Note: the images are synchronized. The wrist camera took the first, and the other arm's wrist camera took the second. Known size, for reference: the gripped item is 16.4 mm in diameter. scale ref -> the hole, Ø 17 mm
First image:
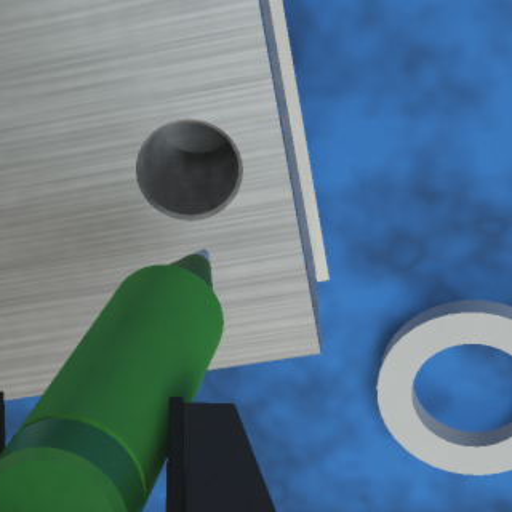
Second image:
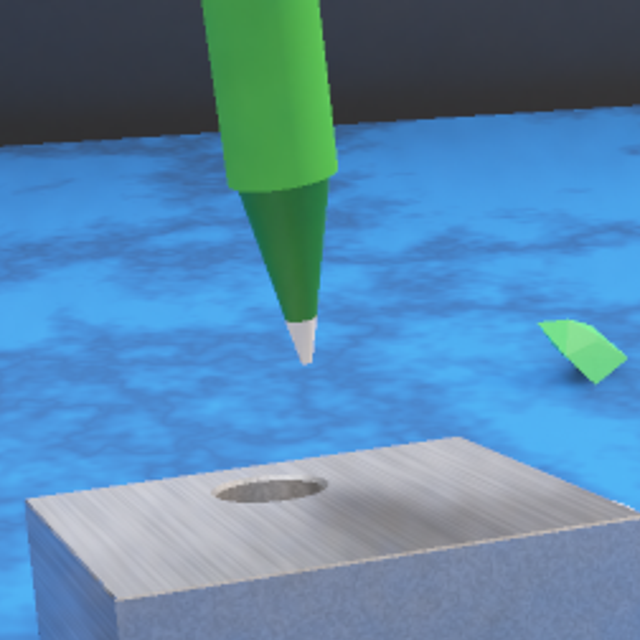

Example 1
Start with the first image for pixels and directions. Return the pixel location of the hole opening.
(189, 170)
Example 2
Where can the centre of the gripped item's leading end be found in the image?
(204, 253)
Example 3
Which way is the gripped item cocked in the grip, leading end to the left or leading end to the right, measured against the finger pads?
Right
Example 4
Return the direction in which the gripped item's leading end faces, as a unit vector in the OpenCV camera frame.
[0.24, -0.37, 0.90]
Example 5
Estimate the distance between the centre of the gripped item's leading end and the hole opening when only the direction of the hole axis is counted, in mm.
18.5 mm
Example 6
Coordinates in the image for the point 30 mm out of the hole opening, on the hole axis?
(179, 238)
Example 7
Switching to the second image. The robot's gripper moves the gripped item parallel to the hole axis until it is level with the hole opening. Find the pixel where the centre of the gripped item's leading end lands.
(314, 478)
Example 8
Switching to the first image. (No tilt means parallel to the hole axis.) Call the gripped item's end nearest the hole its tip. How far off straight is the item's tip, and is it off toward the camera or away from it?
4°, away from the camera
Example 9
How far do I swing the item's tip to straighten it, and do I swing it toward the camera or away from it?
4°, toward the camera
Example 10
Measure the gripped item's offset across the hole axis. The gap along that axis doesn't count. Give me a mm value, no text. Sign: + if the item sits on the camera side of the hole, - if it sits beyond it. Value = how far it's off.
-7.0
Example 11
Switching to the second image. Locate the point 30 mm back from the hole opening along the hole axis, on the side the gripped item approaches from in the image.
(255, 294)
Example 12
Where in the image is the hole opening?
(269, 488)
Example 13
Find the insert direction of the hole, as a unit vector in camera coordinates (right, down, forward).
[0.09, 0.95, 0.29]
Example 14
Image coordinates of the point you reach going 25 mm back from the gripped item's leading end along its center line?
(286, 202)
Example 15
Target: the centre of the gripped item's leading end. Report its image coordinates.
(306, 362)
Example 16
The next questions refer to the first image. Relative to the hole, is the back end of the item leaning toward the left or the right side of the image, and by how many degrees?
Toward the left side, 9 degrees
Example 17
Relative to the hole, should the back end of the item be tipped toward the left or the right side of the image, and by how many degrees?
Toward the right side, 9 degrees
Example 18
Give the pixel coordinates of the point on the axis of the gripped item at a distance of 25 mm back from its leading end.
(172, 309)
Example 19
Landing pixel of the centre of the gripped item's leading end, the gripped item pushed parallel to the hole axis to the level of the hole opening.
(208, 211)
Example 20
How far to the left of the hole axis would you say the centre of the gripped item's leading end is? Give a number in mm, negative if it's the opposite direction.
-4.2
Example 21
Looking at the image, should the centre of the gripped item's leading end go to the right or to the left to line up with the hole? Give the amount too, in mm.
Left, 4.2 mm
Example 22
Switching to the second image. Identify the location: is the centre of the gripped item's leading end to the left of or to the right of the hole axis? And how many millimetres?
Right, 7.0 mm
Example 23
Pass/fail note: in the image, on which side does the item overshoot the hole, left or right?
Right
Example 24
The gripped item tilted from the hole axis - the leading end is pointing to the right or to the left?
Right
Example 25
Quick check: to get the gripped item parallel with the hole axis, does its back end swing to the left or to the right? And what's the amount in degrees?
Right, 4°
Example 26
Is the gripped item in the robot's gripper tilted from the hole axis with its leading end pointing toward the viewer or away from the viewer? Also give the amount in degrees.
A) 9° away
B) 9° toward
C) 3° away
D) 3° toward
A
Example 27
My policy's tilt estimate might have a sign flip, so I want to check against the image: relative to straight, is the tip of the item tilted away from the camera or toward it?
The tip is tilted away from the camera.
